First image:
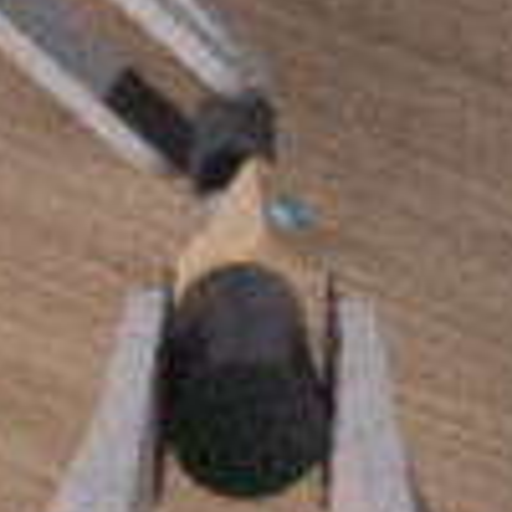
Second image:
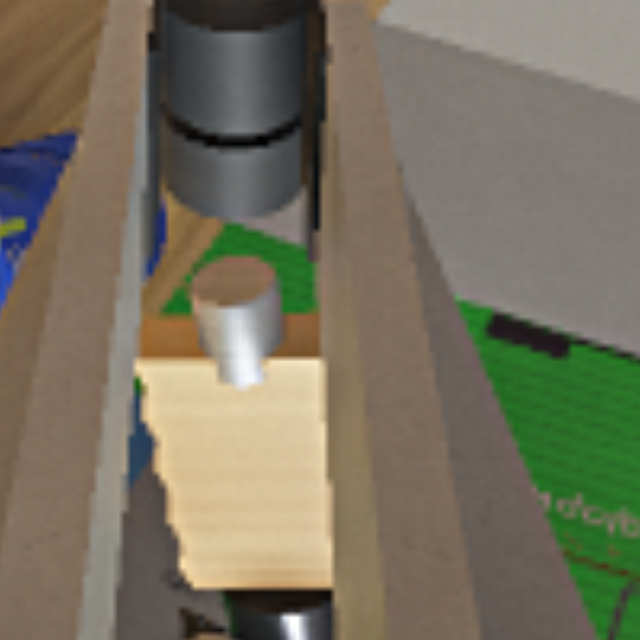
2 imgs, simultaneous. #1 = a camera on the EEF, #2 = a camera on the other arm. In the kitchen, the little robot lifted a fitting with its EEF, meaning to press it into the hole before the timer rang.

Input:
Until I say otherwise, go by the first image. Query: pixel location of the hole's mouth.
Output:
(232,178)
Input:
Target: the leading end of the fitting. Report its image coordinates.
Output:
(229,218)
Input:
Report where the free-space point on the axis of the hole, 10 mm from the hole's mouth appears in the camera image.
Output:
(231,207)
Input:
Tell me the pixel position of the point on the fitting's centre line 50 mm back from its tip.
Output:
(240,344)
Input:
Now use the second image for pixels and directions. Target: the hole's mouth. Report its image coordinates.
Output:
(234,176)
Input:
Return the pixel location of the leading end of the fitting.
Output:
(232,280)
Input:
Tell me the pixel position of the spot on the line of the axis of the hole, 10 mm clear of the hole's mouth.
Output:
(232,251)
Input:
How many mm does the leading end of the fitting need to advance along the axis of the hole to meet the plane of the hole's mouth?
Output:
14 mm
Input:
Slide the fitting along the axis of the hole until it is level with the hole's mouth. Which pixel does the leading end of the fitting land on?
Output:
(233,177)
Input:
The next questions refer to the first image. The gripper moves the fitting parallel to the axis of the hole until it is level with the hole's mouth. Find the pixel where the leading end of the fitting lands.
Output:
(232,178)
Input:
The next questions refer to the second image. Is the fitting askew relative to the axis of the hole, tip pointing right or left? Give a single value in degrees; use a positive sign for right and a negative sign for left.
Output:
-9.3
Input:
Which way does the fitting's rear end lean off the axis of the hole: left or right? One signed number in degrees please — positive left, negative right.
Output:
-9.3
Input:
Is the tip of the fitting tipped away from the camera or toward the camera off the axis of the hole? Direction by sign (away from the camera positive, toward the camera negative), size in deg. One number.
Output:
+4.4
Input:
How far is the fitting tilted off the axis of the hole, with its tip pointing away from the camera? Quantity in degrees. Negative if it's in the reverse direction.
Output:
+4.4
